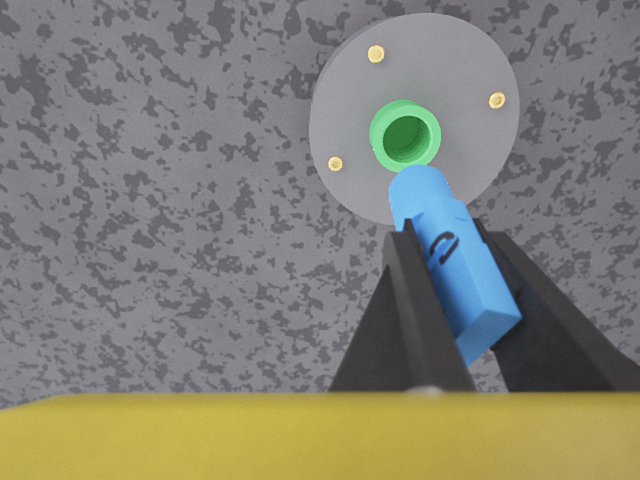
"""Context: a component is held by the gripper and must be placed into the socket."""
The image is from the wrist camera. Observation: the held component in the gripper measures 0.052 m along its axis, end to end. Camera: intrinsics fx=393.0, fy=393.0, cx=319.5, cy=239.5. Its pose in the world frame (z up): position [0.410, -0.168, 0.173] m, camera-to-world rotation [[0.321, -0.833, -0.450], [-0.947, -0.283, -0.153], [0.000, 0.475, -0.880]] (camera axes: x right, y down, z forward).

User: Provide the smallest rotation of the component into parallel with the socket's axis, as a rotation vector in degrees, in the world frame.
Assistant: [-5, 12, 0]
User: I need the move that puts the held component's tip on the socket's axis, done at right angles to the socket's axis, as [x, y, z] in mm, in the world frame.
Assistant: [5.2, -1.6, 0.0]
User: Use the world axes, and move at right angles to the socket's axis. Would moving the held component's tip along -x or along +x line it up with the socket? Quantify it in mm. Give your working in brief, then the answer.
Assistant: Move right ≈ 3.2 mm, along [0.32, -0.95, 0.00]
Move toward the bottom of the picture ≈ -4.4 mm, along [-0.95, -0.32, 0.00]
x: 3.2 × 0.32 + -4.4 × -0.95 = 5.2 mm
Answer: +x, 5.2 mm
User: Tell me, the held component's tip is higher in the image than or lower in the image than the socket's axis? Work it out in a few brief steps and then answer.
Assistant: Leading end at (415,183), socket at (406,140)
Gap along the axis ≈ 30.1 mm
Pushed straight in, it lands at (396,153)
Its miss has a component of 12.8 px toward the bottom of the picture
Scale that way ≈ 2.92 px/mm
Offset = 12.8 / 2.92 = 4.4 mm
Answer: lower
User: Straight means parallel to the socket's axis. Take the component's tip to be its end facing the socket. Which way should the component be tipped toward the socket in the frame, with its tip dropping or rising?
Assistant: dropping
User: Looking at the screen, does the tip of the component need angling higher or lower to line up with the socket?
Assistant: Lower
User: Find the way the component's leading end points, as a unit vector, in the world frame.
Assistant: [0.21, 0.08, -0.97]
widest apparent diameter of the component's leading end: 46 px
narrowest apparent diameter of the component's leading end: 36 px
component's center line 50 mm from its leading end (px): (467,335)
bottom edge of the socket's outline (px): (404,163)
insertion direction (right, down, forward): [0.00, -0.47, 0.88]
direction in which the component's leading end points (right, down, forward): [-0.01, -0.66, 0.75]
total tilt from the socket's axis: 13°
